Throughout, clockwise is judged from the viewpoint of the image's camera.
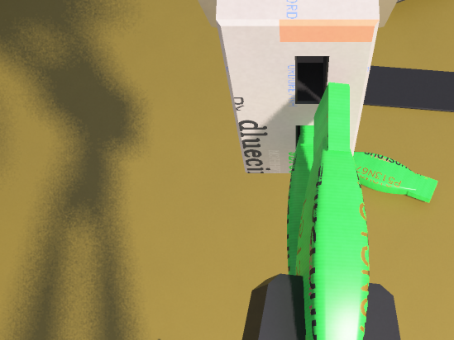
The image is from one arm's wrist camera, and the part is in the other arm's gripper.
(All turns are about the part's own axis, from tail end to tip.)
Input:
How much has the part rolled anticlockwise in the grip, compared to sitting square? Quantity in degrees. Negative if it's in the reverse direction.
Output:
15
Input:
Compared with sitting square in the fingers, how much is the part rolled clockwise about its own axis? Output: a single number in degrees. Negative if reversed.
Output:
-15
